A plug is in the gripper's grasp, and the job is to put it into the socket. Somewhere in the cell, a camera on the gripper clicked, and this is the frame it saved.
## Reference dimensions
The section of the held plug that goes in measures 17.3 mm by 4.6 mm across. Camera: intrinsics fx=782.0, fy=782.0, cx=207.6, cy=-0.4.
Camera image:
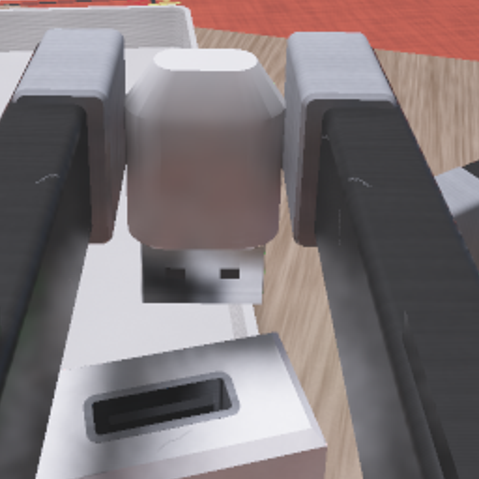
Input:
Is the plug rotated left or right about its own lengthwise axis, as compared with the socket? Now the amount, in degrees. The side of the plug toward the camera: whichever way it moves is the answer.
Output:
Left, 14°
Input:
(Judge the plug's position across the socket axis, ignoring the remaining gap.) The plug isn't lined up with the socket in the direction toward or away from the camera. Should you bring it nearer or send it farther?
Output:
Nearer
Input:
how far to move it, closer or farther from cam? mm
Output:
closer, 14 mm
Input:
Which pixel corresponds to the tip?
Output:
x=202, y=293
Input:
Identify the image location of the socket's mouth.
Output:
x=162, y=405
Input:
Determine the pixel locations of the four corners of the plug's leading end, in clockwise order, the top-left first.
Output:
x=143, y=281, x=261, y=283, x=263, y=305, x=141, y=304
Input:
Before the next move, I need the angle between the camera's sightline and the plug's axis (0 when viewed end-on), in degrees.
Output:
49°
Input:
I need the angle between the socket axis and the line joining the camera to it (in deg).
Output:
42°
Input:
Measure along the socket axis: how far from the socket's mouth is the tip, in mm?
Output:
6 mm
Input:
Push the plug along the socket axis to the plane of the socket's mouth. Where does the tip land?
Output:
x=201, y=326
